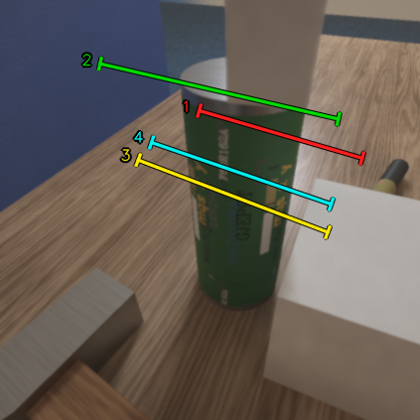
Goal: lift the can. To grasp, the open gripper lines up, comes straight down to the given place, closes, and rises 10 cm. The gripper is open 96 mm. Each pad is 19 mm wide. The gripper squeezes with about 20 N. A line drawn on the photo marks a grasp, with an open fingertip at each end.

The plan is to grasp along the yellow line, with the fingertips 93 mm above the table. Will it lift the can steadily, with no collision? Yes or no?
No
